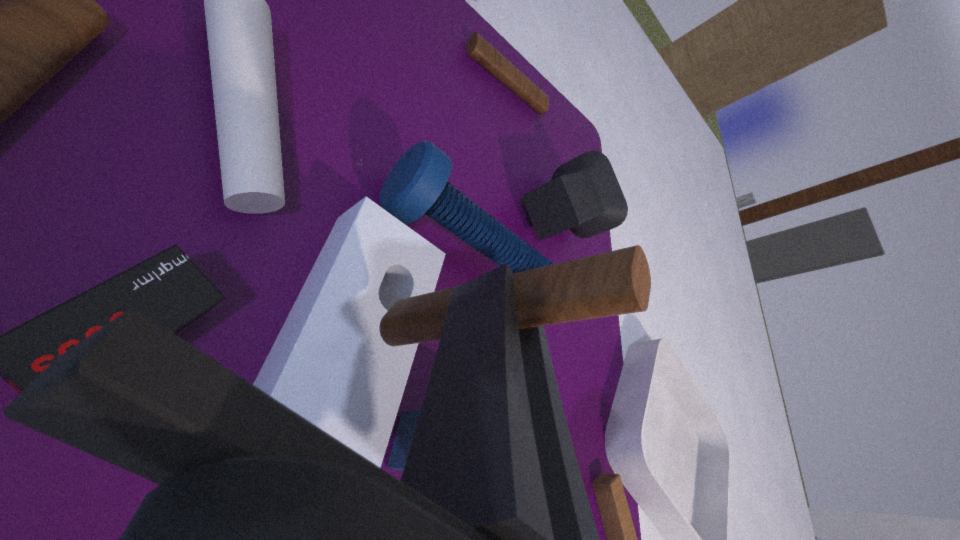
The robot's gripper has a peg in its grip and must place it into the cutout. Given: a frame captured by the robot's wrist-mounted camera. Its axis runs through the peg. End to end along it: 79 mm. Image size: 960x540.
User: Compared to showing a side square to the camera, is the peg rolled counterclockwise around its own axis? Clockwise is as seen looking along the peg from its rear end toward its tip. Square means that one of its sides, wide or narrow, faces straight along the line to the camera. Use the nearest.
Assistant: Yes
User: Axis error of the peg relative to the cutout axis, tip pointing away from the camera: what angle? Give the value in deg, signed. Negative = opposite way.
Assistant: -7
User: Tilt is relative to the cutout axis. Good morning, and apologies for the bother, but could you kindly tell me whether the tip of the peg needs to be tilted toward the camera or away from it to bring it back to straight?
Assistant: Away
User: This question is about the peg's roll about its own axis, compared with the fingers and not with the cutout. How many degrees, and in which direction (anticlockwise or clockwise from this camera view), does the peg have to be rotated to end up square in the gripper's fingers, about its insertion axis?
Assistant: 13°, anticlockwise
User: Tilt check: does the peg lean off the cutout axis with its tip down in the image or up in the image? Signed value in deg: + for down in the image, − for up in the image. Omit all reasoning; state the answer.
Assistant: -6
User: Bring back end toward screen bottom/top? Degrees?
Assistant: Toward screen top, 6°
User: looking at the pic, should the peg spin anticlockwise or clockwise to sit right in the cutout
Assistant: anticlockwise
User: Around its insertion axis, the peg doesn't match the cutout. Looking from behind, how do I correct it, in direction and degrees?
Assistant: Counter-clockwise by 22°
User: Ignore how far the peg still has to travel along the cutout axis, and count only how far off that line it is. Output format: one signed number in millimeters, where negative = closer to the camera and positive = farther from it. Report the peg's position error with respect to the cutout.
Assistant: -18.9
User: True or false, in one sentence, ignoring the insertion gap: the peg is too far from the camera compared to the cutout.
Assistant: False, it is not too far from the camera.
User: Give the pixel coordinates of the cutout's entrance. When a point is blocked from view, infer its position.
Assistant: [397, 287]
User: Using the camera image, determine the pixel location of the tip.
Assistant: [398, 322]
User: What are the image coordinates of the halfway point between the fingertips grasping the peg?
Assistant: [497, 296]
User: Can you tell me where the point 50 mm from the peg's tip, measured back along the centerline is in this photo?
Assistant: [529, 297]
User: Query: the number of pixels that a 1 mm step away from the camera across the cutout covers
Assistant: 2.1
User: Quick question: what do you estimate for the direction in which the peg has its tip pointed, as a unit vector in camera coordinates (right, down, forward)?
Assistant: [-0.80, 0.20, 0.57]
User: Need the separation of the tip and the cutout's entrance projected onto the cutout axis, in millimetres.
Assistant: 18.8 mm
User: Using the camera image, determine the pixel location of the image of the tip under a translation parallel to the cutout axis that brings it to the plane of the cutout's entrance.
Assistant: [369, 332]
